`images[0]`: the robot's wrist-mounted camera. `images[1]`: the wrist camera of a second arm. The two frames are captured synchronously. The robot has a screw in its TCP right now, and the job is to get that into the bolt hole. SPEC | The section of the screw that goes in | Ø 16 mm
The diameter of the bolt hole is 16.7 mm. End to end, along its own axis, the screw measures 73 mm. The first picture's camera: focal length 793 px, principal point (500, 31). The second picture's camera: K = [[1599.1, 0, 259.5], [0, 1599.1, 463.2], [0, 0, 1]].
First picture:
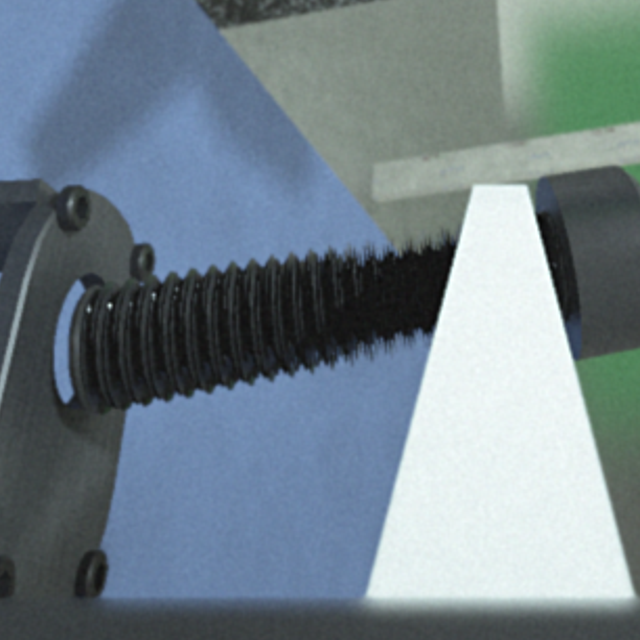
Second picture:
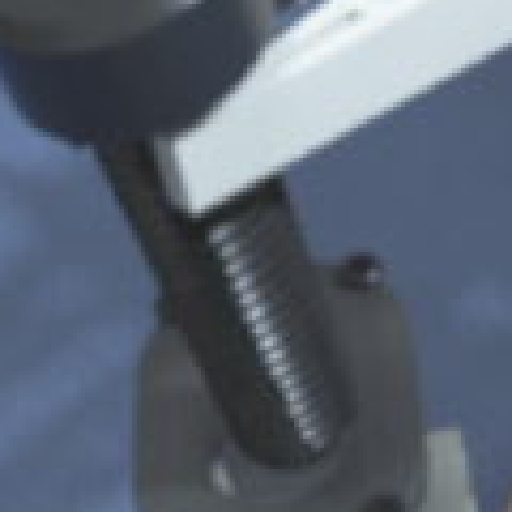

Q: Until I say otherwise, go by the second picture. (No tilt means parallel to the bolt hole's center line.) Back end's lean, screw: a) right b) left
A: b
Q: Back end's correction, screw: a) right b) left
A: a
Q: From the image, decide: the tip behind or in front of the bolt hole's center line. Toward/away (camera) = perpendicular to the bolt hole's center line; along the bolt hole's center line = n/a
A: Behind
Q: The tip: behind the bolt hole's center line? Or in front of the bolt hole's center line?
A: Behind
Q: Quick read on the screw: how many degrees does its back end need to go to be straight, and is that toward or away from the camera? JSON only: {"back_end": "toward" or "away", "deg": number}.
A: {"back_end": "away", "deg": 6}
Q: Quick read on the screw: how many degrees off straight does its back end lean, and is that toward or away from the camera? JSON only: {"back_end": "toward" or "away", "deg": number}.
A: {"back_end": "toward", "deg": 6}
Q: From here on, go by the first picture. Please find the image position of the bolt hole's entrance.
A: (86, 339)
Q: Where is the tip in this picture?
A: (90, 349)
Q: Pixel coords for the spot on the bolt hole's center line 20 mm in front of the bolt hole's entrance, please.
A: (241, 328)
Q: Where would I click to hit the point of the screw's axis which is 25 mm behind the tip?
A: (291, 313)
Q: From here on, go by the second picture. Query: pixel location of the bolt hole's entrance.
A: (276, 447)
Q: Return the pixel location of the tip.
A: (297, 418)
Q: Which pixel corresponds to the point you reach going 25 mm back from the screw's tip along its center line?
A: (243, 290)
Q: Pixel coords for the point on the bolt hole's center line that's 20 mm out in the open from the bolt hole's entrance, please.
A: (238, 332)
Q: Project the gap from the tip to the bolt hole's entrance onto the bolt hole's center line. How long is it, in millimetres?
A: 2 mm
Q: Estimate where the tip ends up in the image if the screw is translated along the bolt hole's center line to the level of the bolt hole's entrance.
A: (300, 430)
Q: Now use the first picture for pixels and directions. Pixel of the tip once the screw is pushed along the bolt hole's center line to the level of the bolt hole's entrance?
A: (72, 350)
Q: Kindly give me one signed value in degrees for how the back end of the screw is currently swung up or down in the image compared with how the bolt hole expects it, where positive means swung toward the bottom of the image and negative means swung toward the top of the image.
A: -6°
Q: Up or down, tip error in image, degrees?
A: Down 6°
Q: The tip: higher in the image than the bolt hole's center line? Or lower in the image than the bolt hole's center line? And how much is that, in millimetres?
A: 1 mm lower
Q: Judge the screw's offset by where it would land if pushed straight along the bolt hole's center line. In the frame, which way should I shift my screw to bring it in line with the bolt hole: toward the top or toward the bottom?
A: top
